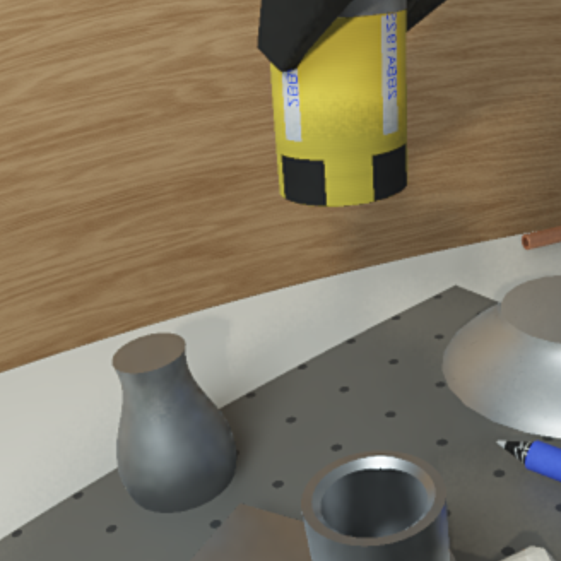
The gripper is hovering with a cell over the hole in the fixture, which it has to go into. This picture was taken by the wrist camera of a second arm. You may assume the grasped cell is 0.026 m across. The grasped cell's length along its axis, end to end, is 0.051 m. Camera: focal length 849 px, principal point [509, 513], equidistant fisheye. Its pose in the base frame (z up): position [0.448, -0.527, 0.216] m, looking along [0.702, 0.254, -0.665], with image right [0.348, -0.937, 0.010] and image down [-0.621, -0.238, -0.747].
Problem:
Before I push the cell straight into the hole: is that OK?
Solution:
Yes. It's lined up and straight, so slide it straight in.

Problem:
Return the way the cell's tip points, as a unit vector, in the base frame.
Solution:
[-0.04, 0.01, -1.00]

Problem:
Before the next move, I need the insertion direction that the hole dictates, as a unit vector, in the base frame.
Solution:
[0.00, 0.00, -1.00]

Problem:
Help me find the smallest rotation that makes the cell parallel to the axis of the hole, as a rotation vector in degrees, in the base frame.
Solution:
[-1, -2, 0]

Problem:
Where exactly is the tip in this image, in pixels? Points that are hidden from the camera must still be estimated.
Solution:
[343, 187]

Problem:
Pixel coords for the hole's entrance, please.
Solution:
[373, 495]

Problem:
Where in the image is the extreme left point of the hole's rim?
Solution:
[319, 502]

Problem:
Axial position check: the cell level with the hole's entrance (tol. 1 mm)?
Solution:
no

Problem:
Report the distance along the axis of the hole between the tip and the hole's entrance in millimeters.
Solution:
81.4 mm

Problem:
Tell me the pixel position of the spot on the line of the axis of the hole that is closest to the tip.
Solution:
[341, 187]

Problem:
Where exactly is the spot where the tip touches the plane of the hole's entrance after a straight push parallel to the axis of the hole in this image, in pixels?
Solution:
[375, 494]
